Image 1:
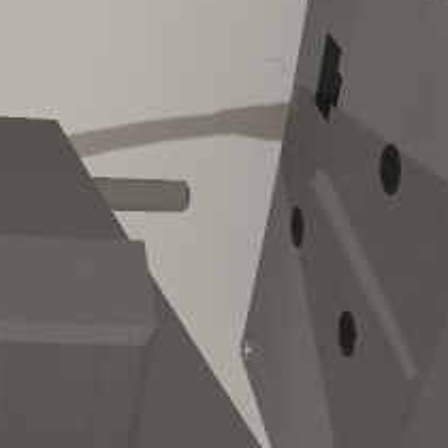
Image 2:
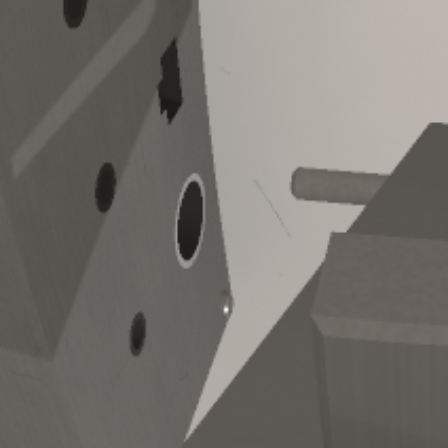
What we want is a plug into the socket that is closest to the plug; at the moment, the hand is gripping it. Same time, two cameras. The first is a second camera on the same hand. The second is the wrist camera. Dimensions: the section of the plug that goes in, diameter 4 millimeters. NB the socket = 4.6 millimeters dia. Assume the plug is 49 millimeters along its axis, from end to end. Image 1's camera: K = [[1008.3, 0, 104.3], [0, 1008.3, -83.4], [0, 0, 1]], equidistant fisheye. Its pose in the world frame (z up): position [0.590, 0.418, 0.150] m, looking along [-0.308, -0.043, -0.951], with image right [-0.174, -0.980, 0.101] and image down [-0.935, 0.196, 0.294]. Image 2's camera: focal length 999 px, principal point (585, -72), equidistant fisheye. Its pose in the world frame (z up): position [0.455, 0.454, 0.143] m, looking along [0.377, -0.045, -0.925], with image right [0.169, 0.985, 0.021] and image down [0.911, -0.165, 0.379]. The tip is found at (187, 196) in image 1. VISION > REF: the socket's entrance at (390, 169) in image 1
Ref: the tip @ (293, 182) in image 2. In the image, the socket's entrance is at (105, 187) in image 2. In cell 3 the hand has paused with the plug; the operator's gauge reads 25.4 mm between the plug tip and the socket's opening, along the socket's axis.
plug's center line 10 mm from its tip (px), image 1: (105, 193)
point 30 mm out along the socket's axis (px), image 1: (155, 169)
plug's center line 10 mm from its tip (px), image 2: (374, 189)
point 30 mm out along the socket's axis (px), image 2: (330, 218)
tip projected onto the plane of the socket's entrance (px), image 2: (102, 156)
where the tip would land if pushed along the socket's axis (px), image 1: (381, 194)

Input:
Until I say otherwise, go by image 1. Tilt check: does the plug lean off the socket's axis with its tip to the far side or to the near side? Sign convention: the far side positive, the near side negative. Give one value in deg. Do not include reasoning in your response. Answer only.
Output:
-2

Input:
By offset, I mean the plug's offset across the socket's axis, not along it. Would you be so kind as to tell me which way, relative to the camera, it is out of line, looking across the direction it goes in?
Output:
Away from the camera

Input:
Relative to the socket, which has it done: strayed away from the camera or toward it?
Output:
away

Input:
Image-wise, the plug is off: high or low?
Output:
Low

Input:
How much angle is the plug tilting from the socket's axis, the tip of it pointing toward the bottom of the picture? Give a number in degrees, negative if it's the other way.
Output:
1
